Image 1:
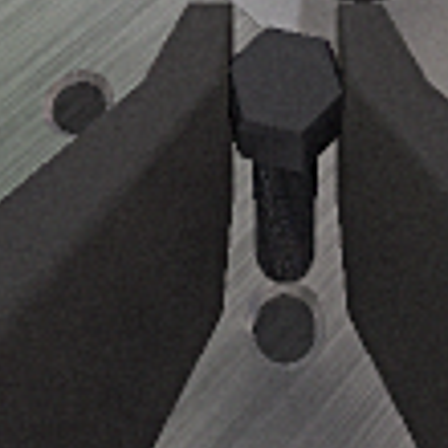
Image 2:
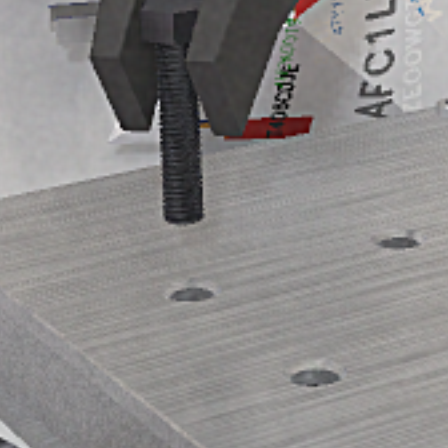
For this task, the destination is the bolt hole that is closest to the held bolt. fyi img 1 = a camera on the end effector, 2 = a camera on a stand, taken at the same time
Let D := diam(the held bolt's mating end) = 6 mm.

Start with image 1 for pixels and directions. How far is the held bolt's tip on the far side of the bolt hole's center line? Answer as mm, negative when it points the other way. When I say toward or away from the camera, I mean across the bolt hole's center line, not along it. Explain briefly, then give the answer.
Image 1: leading end at (285, 253), bolt hole at (284, 324)
Image 2: leading end at (183, 218), bolt hole at (191, 290)
Let g be the gap along the axis, d the offset away from image 1's camera, and s the offset to the right in image 1
s ≈ 0.0 mm
In image 1 it looks 6.0 mm out along the axis: 0.34 g + 0.94 d = 6.0
In image 2 it looks 10.2 mm out along the axis: 0.93 g - 0.35 d + 0.12 s = 10.2
Solving: g = 11.8 mm, d = 2.1 mm
Final answer: 2.1
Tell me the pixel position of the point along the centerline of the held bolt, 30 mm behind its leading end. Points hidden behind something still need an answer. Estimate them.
(285, 94)
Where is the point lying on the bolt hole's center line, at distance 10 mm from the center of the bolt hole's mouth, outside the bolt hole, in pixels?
(284, 284)
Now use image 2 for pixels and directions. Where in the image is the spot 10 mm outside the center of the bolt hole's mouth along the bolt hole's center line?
(188, 225)
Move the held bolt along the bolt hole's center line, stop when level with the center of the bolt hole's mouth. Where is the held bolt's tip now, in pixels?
(187, 295)
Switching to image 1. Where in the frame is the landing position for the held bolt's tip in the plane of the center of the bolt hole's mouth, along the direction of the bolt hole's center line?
(285, 302)
